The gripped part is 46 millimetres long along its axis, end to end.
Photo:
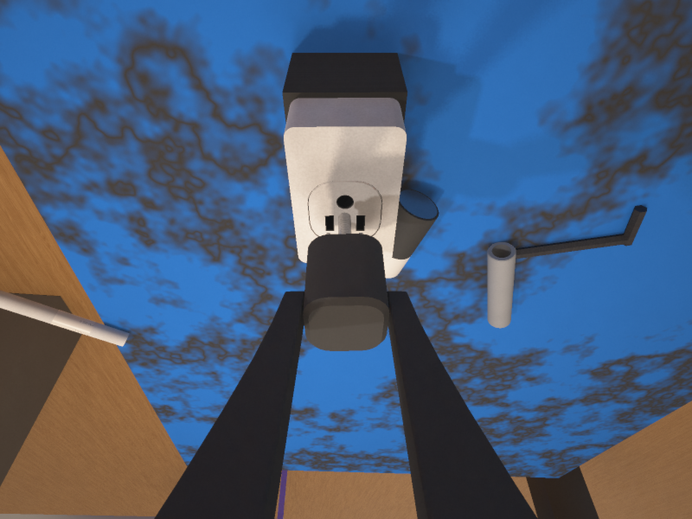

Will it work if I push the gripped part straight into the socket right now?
Yes. It's lined up and straight, so guide it straight in.
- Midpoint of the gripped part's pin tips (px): (344, 228)
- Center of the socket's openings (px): (345, 213)
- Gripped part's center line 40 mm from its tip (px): (346, 312)
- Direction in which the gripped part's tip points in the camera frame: [-0.01, -0.72, 0.69]
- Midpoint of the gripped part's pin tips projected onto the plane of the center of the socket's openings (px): (344, 213)
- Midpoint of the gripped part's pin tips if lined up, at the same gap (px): (345, 228)
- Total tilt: 1°
